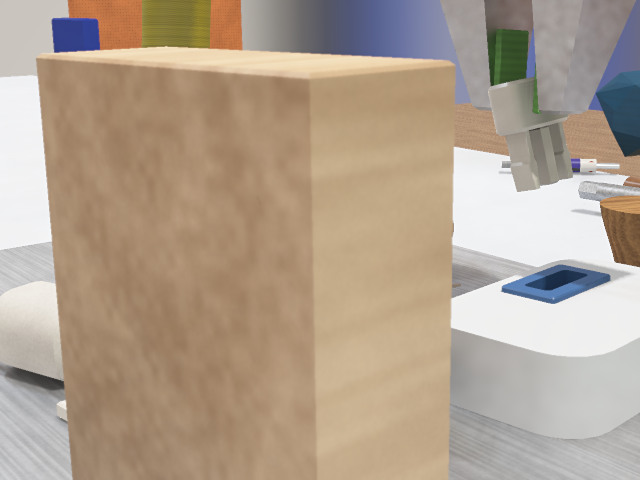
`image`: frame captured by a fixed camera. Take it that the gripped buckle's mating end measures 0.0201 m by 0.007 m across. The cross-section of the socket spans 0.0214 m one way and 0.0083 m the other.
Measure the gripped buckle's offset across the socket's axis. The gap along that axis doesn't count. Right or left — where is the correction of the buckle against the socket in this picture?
Right
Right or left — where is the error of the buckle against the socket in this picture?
Left
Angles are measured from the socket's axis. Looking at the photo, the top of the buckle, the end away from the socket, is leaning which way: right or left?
left
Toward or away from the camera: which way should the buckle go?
Toward the camera
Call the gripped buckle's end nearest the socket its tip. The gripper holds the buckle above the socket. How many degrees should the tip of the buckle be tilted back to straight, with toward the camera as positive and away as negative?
-6°
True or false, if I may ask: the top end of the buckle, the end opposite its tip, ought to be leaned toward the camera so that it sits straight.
True
